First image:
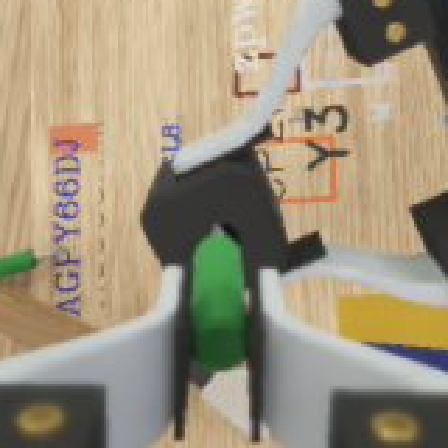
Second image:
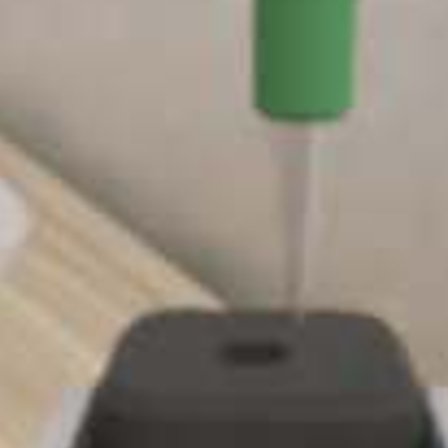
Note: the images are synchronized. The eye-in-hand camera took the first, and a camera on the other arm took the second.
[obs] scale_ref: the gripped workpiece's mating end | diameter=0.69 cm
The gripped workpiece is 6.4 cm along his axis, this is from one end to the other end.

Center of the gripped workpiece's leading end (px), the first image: (217, 227)
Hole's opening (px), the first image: (223, 239)
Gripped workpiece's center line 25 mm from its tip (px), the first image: (218, 262)
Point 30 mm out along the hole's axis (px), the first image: (223, 285)
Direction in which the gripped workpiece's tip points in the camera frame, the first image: [0.00, -0.33, 0.94]
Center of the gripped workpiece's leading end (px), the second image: (297, 321)
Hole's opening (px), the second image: (251, 352)
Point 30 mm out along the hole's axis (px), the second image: (255, 45)
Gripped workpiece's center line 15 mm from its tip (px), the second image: (300, 172)
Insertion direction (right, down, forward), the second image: [-0.01, 0.94, 0.33]
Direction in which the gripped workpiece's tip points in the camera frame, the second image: [-0.01, 0.94, 0.35]
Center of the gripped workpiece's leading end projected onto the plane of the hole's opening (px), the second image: (296, 354)
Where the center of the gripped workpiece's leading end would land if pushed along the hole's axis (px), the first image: (217, 222)

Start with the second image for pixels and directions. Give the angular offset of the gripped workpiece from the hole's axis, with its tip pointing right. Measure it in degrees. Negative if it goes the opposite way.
0

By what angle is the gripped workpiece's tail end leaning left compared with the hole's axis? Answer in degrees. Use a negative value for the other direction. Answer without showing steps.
0

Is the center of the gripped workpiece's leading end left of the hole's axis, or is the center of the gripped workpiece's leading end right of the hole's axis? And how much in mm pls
4.5 mm right

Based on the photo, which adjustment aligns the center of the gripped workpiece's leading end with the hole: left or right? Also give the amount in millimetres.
4.5 mm left

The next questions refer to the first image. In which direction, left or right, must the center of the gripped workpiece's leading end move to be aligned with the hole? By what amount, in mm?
1.6 mm right

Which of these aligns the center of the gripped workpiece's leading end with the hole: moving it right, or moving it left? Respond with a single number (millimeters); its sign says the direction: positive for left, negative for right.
-1.6
